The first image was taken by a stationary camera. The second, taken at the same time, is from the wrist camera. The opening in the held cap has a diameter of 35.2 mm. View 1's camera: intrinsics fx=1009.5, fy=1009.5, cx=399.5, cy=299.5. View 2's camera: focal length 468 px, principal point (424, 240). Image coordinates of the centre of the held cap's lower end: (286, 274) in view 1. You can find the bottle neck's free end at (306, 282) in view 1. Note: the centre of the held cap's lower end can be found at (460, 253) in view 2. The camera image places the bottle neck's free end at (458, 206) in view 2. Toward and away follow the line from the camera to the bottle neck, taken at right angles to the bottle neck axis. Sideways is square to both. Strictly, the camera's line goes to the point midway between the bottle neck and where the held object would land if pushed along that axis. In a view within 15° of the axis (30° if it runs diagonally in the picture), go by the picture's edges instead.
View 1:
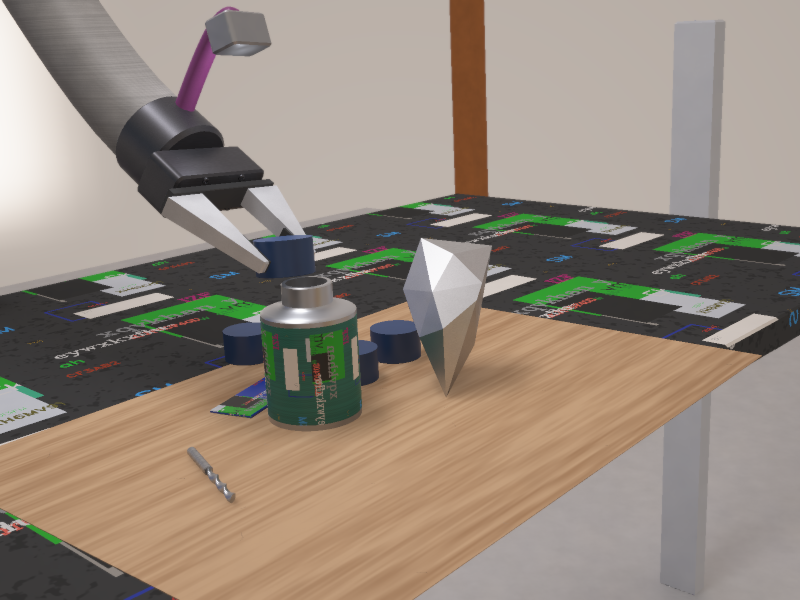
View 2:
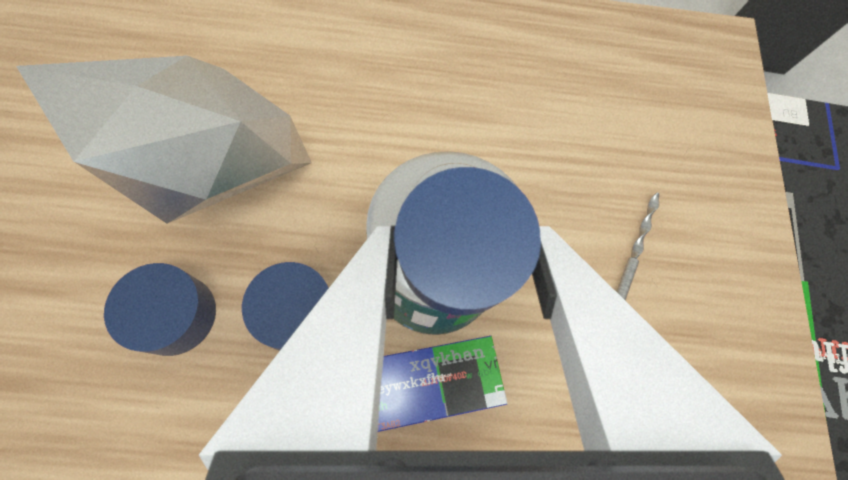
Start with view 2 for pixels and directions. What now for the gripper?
Swing the held cap's upper end 7° away from the viewer, pivoting on its lower end. Shift the held cap 6.7 mm to the left and 16.1 mm away from the viewer. Then guide it straight on.
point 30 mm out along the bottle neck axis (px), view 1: (303, 237)
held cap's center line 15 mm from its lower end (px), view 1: (283, 251)
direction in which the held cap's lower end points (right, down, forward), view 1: [0.08, 0.99, 0.15]
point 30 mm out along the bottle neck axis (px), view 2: (474, 165)
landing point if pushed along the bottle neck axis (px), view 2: (459, 256)
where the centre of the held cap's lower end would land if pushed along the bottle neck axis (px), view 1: (286, 279)
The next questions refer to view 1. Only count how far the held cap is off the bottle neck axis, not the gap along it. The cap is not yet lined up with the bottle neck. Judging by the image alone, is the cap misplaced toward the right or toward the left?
Toward the left
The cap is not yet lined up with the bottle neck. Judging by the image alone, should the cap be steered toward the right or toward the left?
Toward the right
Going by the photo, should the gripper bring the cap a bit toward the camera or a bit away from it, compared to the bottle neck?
A bit toward the camera, 11.8 mm.
